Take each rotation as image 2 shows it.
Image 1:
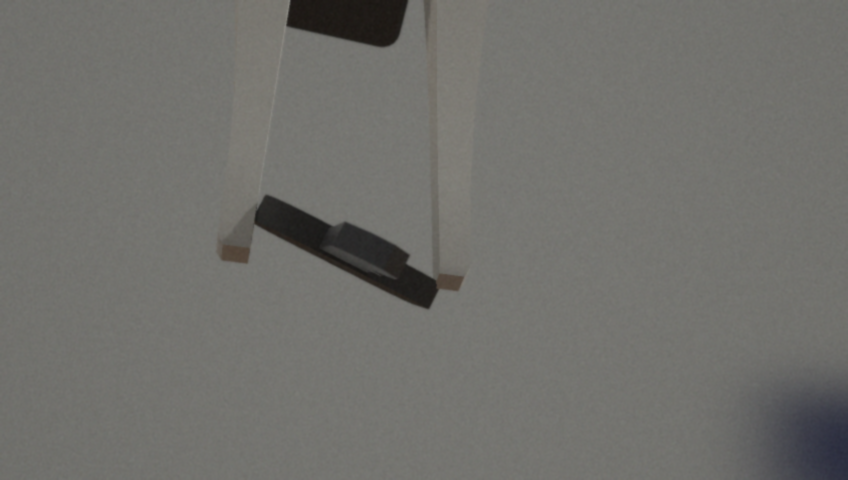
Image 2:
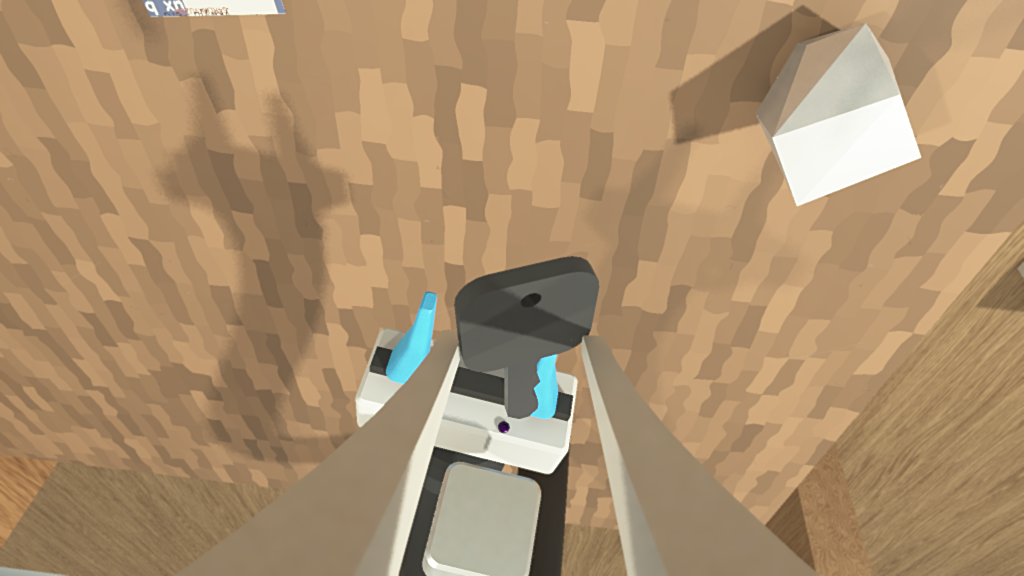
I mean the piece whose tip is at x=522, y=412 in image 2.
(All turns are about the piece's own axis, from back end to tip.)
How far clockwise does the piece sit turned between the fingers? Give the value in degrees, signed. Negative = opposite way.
-19
